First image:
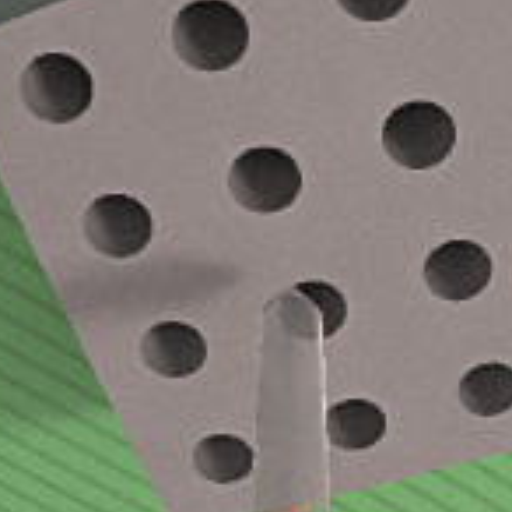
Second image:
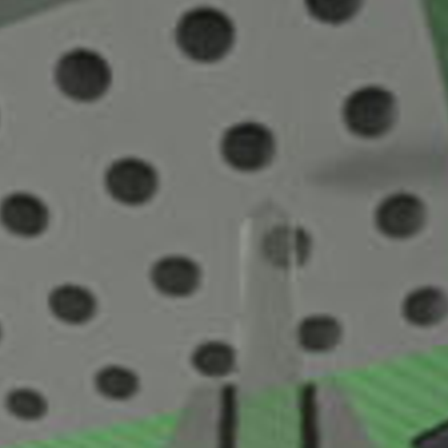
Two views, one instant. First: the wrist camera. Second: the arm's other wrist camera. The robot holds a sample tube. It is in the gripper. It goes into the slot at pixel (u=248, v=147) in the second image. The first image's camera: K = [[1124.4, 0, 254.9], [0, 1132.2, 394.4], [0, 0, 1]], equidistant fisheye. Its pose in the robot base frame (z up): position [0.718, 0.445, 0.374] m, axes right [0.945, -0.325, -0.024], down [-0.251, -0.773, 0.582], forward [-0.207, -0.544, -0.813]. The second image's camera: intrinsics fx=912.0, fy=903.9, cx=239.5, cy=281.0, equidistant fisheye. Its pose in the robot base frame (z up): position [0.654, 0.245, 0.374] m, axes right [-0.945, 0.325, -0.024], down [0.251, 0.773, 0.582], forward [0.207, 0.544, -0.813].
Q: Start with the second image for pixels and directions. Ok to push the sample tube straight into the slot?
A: Not yet. Shift the sample tube 5 mm left and 10 mm towards the camera. Then guide it straight in.
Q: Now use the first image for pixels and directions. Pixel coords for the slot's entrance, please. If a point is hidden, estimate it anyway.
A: [312, 310]
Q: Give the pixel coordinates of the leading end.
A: [290, 293]
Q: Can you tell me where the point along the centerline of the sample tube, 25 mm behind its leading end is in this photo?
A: [290, 370]
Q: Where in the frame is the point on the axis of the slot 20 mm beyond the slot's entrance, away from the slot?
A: [315, 368]
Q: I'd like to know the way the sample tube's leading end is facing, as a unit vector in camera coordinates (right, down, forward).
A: [0.02, -0.58, 0.81]
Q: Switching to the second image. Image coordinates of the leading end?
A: [268, 204]
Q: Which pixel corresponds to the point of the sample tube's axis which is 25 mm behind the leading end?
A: [268, 266]
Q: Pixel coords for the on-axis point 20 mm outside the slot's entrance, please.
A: [247, 189]
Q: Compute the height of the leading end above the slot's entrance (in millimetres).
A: 10
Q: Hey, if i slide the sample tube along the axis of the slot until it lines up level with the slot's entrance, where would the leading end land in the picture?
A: [268, 183]
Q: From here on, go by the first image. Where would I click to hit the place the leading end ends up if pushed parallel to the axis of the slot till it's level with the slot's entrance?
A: [290, 267]
